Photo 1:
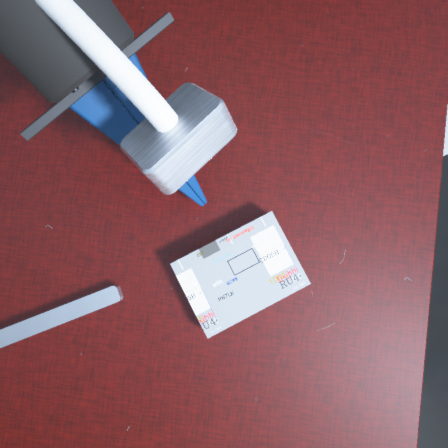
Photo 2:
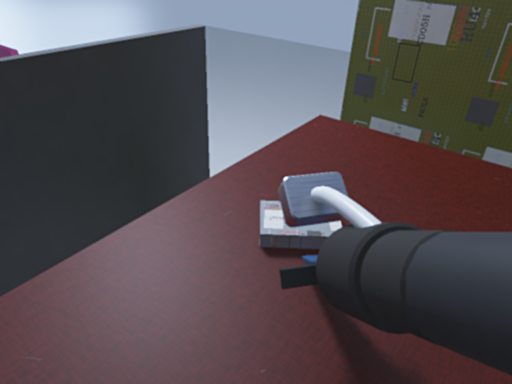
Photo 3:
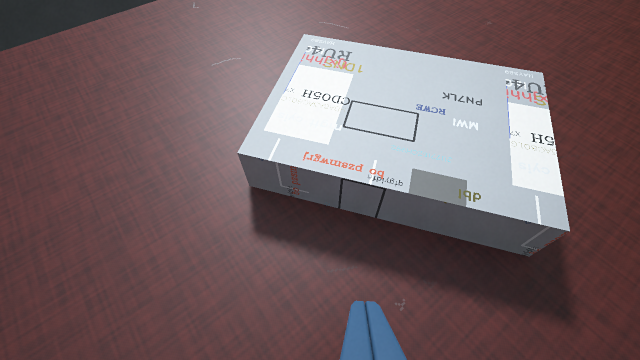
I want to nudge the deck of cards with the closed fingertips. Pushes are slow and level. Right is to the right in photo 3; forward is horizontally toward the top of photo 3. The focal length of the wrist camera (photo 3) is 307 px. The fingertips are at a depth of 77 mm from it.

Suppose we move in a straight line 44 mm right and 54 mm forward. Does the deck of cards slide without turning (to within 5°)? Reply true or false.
false

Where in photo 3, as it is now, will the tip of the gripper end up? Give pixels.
[479, 141]

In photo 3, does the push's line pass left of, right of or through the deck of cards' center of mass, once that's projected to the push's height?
Right of it
